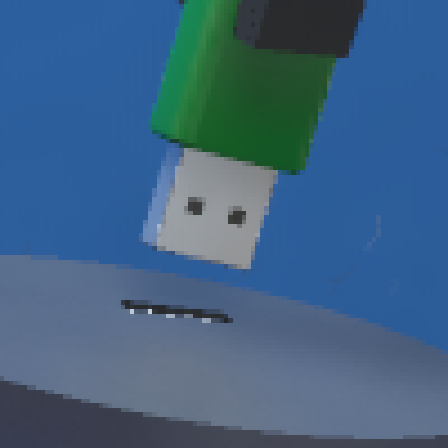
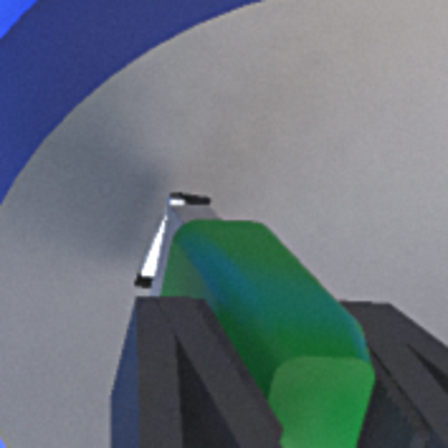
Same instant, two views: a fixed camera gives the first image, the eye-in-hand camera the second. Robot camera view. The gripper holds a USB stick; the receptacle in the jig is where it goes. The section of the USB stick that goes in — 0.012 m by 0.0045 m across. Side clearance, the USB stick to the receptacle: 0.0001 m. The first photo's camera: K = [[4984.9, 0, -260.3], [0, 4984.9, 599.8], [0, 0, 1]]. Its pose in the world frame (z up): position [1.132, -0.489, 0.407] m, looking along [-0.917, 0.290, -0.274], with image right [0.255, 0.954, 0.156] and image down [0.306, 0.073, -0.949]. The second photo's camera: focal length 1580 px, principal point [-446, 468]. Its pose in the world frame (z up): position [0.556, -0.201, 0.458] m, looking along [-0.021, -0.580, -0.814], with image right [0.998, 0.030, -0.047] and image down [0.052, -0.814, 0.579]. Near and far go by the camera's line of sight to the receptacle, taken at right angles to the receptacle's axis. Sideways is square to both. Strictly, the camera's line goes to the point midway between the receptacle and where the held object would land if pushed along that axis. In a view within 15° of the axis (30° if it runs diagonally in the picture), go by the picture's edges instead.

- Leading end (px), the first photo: [194, 256]
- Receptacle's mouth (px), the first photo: [175, 311]
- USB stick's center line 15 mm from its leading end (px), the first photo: [232, 127]
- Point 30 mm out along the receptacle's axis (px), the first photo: [224, 49]
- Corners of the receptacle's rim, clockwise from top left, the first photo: [118, 299], [223, 312], [233, 322], [127, 309]
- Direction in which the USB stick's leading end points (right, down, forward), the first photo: [-0.27, 0.94, 0.19]
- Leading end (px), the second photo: [178, 255]
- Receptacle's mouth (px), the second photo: [171, 242]
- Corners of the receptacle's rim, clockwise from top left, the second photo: [171, 191], [212, 197], [172, 292], [132, 286]
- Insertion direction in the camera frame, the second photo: [0.05, -0.58, 0.81]
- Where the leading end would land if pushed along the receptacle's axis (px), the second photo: [163, 230]
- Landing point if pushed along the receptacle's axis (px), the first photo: [184, 309]

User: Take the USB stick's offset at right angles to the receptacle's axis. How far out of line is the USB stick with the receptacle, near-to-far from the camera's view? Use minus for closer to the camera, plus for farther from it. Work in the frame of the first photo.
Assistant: +1.8 mm

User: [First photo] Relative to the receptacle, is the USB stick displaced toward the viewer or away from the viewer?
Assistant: Away from the viewer

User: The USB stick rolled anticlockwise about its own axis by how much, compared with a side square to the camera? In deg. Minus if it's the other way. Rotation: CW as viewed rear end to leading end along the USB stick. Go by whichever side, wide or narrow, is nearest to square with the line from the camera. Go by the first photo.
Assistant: 24

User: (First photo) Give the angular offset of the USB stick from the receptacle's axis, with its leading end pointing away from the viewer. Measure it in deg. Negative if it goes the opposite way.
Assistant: -5

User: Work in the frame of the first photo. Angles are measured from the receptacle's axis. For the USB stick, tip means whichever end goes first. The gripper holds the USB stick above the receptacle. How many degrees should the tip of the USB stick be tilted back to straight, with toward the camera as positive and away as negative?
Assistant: -5°

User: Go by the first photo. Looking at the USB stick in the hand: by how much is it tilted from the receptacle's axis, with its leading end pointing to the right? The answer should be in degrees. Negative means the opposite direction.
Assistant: -6

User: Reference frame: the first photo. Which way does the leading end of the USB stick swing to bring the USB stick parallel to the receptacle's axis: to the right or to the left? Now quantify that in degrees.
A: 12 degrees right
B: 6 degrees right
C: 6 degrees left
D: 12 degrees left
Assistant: B

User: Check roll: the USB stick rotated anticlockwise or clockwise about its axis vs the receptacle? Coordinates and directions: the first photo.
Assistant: Anticlockwise

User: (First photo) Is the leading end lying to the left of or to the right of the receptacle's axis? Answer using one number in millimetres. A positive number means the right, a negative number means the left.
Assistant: 0.9

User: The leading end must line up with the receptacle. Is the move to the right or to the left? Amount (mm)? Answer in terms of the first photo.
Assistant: 0.9 mm left
